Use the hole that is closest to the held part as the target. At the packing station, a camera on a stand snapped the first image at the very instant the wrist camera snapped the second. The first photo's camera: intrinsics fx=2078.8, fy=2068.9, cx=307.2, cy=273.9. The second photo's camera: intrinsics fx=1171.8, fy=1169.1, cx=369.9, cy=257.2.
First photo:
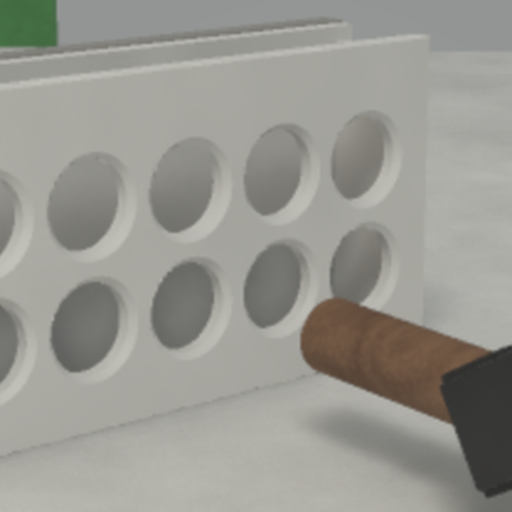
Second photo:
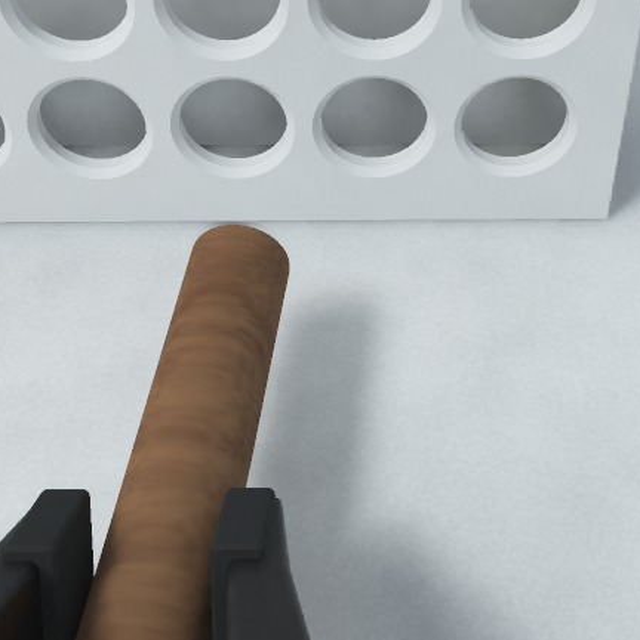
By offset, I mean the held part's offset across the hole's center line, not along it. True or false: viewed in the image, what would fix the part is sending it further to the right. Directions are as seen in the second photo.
False
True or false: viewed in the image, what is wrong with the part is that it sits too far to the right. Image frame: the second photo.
True
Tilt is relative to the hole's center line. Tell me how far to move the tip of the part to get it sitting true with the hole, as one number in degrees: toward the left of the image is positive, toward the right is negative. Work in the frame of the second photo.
5°
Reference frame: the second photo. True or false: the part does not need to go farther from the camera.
False
